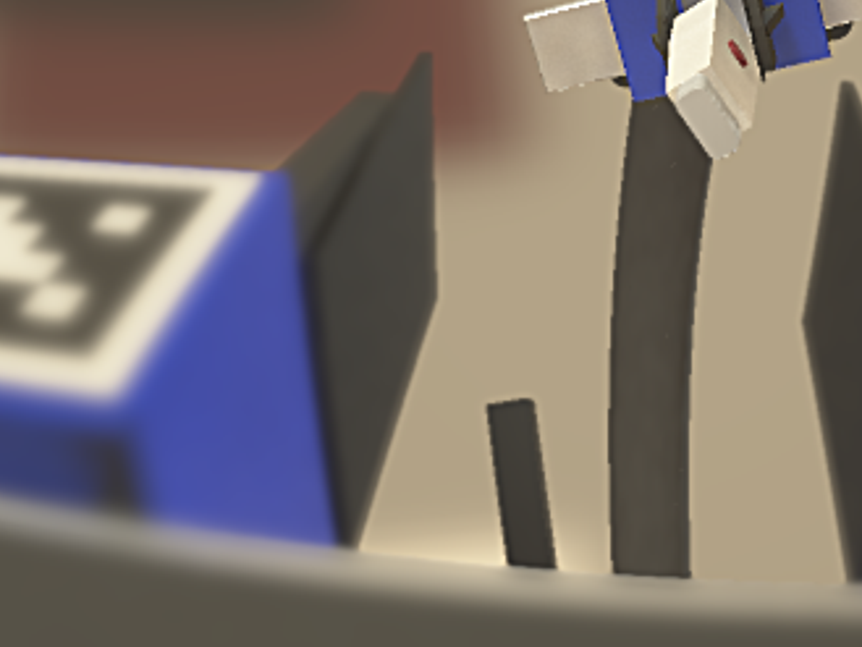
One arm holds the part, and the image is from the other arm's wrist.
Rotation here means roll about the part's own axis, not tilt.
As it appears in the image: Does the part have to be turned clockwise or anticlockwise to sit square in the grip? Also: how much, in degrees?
clockwise, 20°
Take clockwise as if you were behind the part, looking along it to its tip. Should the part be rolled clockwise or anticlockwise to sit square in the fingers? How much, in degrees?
anticlockwise, 20°
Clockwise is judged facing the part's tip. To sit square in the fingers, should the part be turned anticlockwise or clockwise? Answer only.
clockwise
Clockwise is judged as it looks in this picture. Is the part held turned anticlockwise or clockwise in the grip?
anticlockwise
